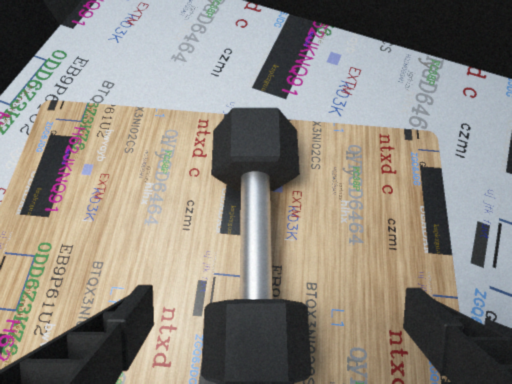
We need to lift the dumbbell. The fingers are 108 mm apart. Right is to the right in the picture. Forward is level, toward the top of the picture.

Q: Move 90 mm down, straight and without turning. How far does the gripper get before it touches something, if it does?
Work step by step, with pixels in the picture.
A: Path of the gripper's tip: (278, 306) to (270, 315)
Height above the table: 137 mm to 47 mm
Nothing is in the way.
Answer: All the way

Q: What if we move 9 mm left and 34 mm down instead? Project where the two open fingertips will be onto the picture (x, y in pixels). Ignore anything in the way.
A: (155, 309) and (361, 312)

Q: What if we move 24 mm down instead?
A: (167, 308) and (384, 311)
